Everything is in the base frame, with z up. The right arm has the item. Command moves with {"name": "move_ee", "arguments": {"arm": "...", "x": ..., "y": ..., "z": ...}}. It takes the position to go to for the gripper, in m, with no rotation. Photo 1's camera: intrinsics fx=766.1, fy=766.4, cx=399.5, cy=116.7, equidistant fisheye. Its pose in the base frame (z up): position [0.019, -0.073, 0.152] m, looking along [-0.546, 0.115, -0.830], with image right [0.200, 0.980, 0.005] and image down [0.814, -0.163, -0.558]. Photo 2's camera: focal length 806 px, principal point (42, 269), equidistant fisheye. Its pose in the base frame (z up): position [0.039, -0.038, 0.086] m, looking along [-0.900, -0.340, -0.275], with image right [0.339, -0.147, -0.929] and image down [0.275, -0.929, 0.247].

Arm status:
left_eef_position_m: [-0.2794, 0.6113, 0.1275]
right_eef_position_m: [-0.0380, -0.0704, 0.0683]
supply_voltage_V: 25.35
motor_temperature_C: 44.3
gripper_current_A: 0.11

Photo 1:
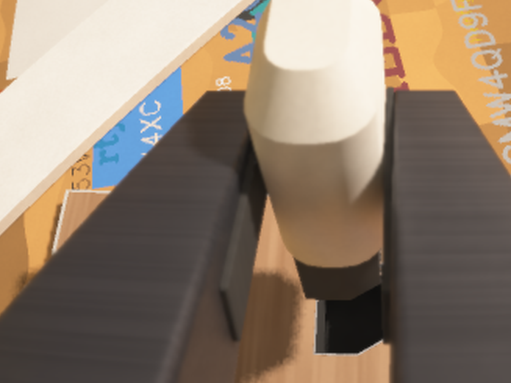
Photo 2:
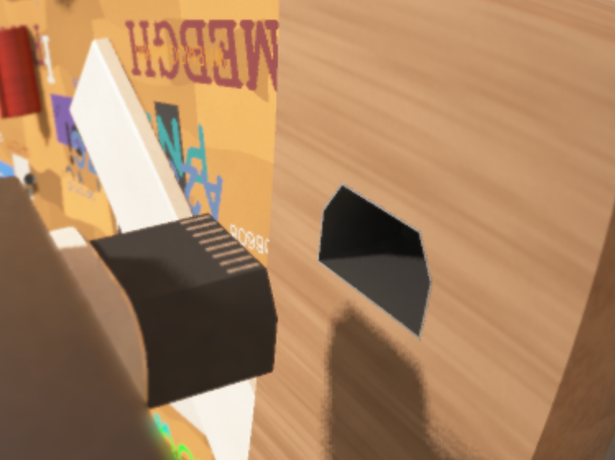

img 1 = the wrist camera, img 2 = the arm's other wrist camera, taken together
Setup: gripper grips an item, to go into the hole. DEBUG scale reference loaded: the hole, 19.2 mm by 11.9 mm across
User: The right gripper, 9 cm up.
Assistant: {"name": "move_ee", "arguments": {"arm": "right", "x": -0.0380, "y": -0.0704, "z": 0.1583}}
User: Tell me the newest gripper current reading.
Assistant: 0.11 A
